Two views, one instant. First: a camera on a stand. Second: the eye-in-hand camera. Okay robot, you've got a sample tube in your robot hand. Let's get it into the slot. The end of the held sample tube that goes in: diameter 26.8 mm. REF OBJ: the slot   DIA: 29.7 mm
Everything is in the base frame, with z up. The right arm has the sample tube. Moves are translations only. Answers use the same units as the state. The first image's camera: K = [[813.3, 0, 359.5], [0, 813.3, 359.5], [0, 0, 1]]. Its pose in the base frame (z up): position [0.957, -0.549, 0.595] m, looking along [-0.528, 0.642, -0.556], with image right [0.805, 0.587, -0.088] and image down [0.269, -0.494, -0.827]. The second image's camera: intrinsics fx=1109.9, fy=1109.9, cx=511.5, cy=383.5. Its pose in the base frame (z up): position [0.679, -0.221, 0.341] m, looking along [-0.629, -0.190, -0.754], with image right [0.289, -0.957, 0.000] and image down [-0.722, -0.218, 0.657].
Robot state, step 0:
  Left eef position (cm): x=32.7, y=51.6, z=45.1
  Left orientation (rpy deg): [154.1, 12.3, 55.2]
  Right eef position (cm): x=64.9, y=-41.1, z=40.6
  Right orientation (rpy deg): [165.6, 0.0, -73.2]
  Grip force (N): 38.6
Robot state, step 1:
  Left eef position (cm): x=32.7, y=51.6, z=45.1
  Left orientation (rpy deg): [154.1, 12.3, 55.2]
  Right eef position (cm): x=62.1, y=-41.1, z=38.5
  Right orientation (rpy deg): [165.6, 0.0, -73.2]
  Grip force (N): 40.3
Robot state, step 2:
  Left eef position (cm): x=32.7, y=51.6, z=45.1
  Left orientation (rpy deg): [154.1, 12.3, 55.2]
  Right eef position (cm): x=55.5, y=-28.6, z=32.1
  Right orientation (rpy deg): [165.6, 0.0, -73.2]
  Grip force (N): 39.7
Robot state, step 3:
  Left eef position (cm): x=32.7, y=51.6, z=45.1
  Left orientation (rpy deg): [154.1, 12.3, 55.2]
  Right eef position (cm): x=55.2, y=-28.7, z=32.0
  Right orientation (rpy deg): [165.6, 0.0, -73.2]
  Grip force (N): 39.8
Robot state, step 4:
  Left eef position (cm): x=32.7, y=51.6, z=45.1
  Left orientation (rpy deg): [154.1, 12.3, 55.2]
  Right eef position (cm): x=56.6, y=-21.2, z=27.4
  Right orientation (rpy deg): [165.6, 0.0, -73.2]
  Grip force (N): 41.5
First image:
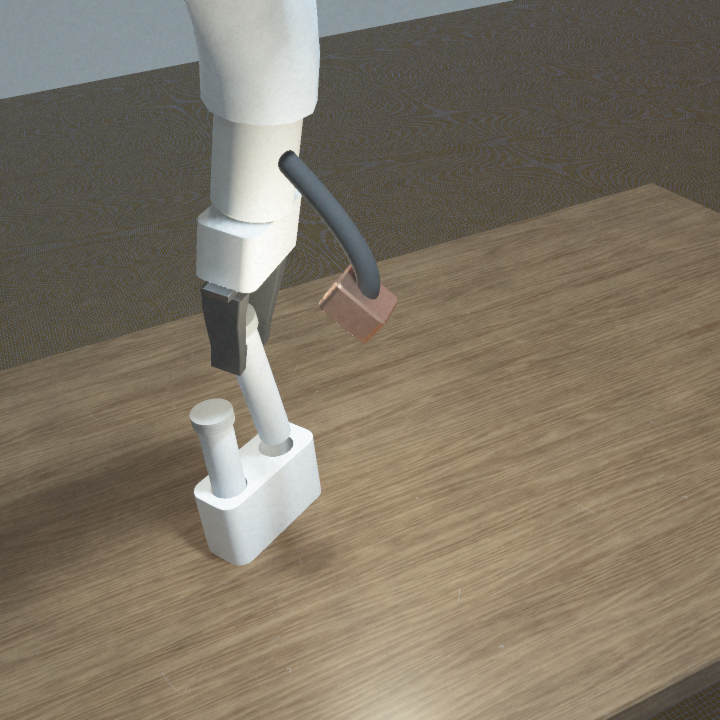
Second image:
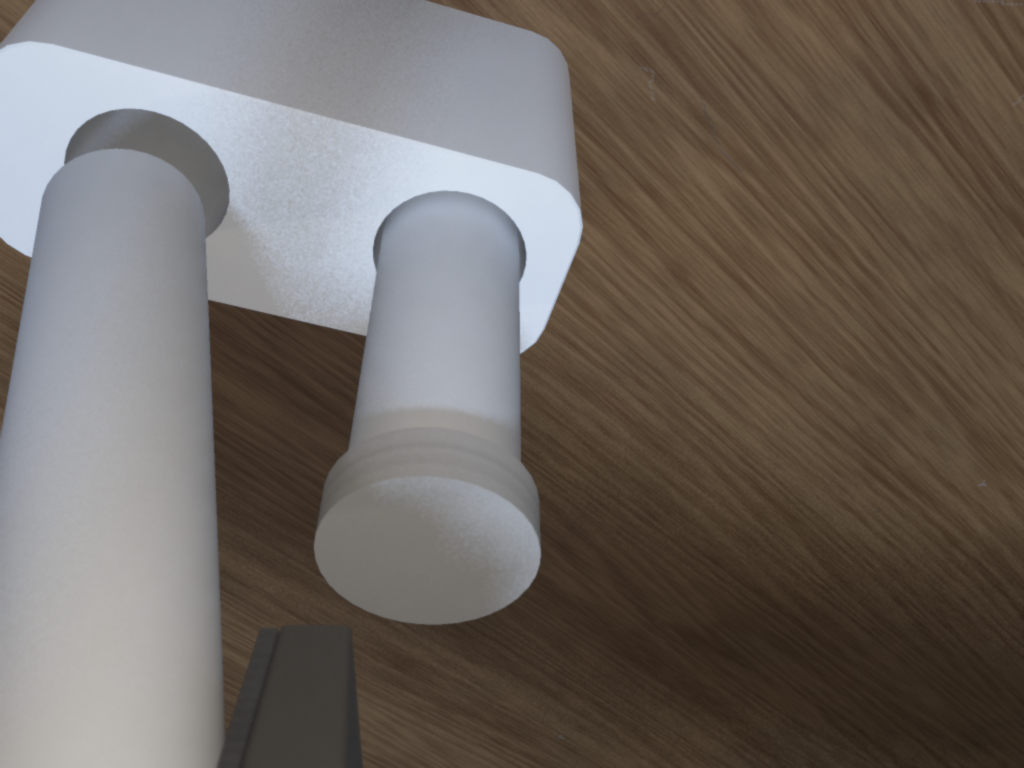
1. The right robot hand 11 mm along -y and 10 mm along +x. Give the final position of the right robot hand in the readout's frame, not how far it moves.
x=57.6, y=-22.3, z=27.4
